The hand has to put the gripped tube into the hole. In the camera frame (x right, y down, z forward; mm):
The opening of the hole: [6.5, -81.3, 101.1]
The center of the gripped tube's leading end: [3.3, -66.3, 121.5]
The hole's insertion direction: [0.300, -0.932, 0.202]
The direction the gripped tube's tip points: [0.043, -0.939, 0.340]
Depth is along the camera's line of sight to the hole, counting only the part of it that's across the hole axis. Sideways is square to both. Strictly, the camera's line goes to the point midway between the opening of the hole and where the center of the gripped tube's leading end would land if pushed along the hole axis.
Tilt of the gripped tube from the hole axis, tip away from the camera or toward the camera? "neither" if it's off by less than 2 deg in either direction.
away
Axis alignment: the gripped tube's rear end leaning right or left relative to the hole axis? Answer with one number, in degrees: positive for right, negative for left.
+12
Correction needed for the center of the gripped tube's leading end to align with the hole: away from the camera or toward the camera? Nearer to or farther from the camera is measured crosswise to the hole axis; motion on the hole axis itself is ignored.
toward
